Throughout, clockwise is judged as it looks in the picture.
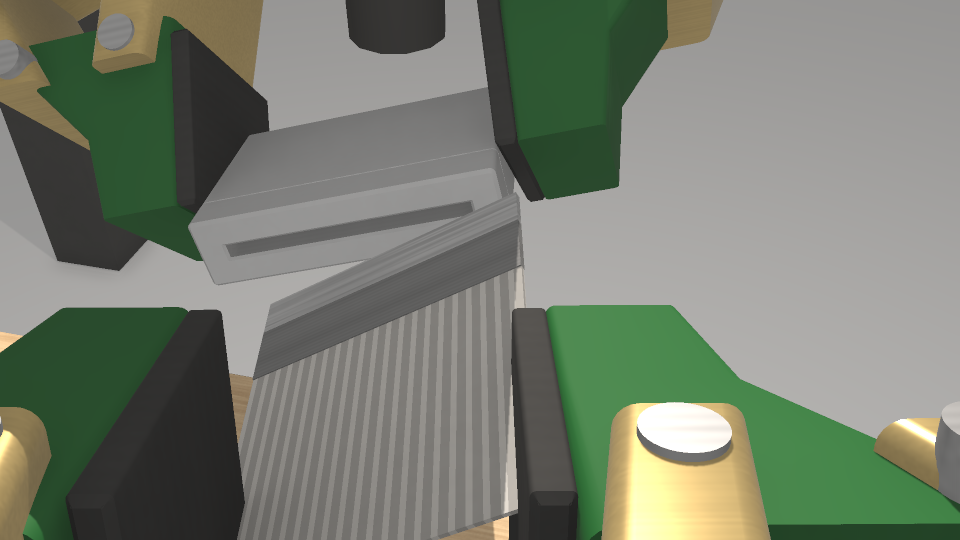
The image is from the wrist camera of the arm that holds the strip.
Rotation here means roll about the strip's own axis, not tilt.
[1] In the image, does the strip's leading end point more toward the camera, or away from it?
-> away
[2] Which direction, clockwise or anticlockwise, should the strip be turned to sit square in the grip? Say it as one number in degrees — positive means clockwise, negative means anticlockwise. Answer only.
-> 29.4
